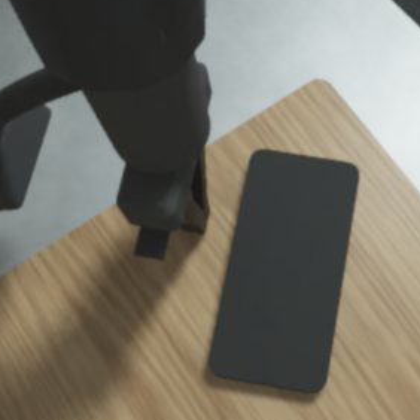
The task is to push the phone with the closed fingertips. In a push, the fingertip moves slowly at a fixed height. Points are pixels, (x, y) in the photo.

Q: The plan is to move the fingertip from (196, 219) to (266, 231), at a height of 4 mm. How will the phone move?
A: It slides, and turns clockwise by about 10° (seen from above).

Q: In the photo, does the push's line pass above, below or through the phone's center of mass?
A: Above it

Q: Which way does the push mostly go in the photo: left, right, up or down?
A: right
